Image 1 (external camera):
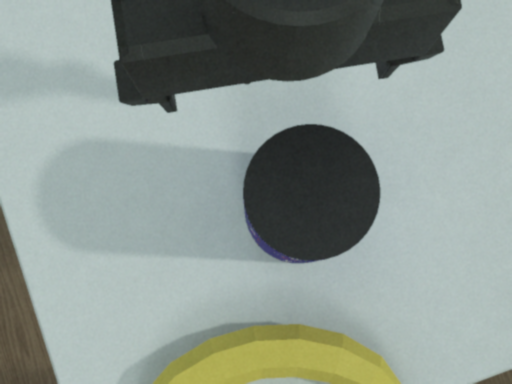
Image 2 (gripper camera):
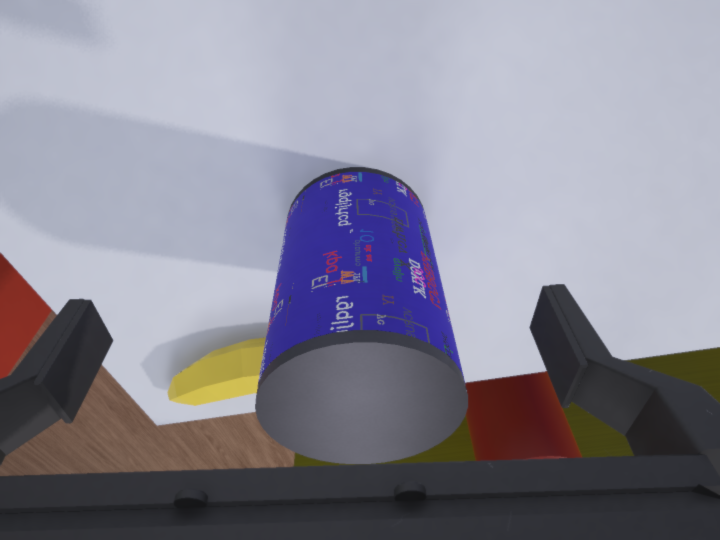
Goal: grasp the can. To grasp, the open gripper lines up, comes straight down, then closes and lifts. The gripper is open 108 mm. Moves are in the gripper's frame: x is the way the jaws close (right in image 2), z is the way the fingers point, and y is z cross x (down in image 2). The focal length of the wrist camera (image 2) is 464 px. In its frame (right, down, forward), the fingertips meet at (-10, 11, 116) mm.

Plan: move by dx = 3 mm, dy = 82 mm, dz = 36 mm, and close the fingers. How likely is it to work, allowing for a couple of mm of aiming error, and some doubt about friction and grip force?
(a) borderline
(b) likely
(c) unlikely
a
